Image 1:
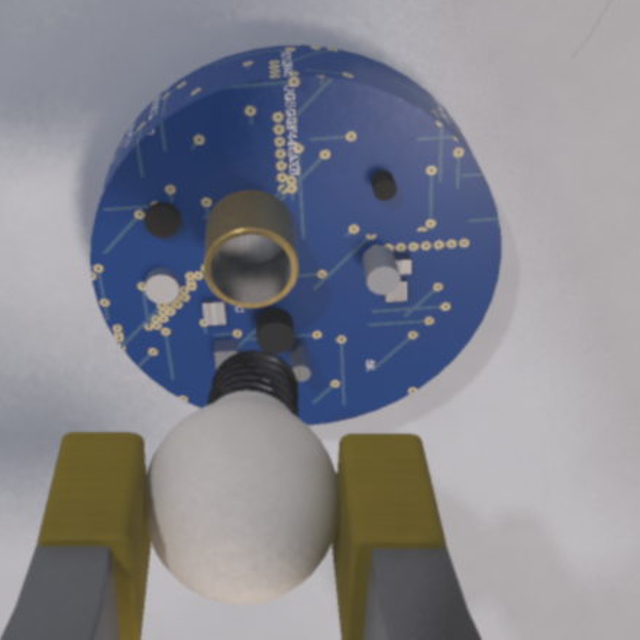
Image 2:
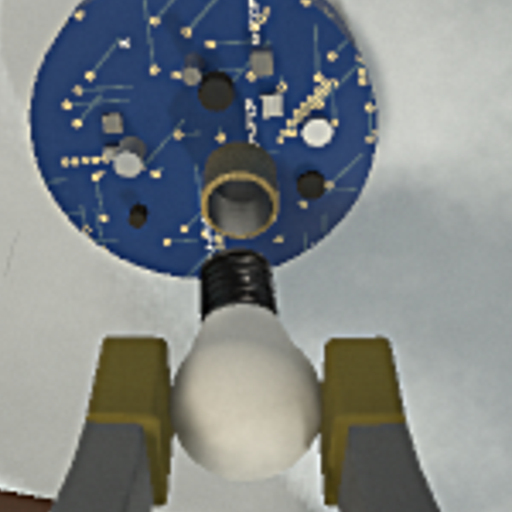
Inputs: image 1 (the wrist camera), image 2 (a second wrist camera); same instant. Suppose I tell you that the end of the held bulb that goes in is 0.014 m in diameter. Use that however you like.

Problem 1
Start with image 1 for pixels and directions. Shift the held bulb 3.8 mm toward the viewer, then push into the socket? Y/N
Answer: No. Swing the held bulb's rear end 4° to the right and 11° away from the viewer, pivoting on its leading end. Then make that move, and push it straight in.
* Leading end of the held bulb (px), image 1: (255, 387)
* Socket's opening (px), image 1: (250, 270)
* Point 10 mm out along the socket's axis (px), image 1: (251, 300)
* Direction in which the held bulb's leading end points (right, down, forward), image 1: [0.08, -0.32, 0.94]
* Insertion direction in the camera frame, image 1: [0.01, -0.49, 0.87]
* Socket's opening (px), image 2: (239, 207)
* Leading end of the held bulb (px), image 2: (235, 271)
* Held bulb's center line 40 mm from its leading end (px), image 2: (250, 459)
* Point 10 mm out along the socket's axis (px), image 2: (239, 232)
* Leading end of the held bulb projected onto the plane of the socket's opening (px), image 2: (237, 192)
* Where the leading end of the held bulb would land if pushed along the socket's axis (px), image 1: (253, 287)

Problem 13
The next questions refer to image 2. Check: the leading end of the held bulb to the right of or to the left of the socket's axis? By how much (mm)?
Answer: Left, 0.6 mm
